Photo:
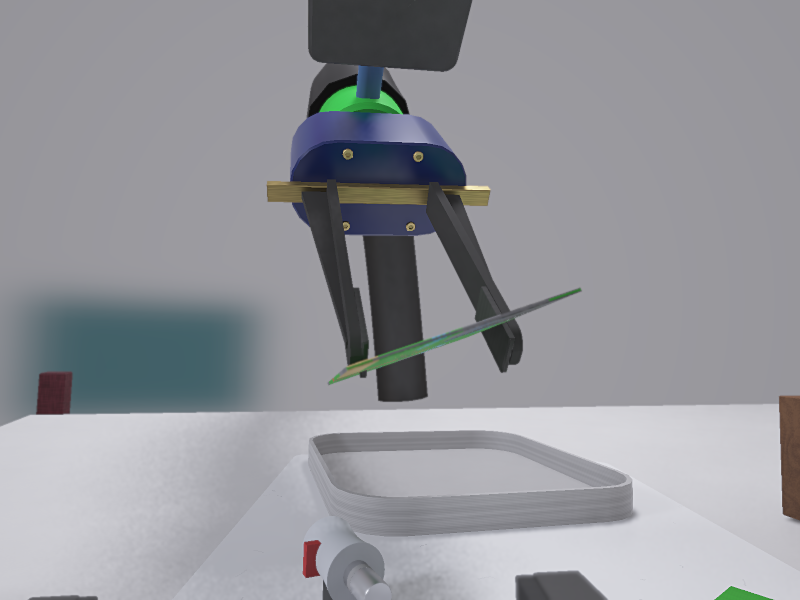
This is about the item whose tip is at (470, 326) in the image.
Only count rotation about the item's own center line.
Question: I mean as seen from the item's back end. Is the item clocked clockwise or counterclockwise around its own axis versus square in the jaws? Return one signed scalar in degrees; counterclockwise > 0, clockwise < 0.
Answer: -17

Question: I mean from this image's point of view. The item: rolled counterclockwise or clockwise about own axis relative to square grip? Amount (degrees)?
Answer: 17° counterclockwise

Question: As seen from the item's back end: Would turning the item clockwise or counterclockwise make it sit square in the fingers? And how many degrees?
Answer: 17° counterclockwise

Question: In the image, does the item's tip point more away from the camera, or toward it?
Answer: Toward

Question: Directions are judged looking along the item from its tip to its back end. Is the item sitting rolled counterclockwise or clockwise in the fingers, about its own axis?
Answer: Counterclockwise
